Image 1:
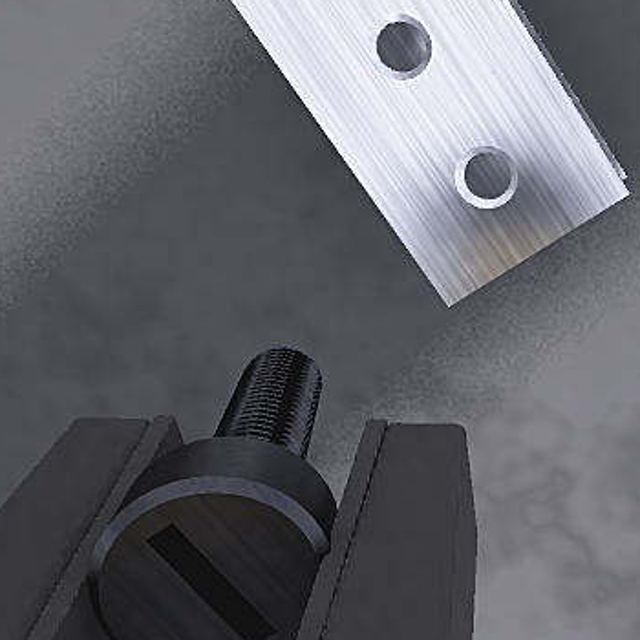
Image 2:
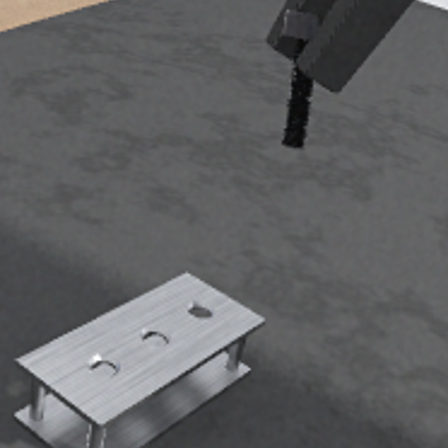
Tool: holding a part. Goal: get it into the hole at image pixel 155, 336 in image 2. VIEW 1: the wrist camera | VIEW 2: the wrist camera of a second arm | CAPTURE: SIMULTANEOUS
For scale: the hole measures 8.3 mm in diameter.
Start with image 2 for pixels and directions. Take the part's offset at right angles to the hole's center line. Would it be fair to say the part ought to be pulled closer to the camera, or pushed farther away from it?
pulled
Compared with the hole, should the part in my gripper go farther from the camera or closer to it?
It should go closer to the camera.
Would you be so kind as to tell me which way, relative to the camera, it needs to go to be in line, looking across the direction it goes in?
Toward the camera
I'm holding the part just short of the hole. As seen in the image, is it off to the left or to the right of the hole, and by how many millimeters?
To the right, 30.5 mm
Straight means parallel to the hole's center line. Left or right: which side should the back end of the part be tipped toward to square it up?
Right
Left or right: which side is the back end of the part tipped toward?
Left
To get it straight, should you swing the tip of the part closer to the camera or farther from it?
farther
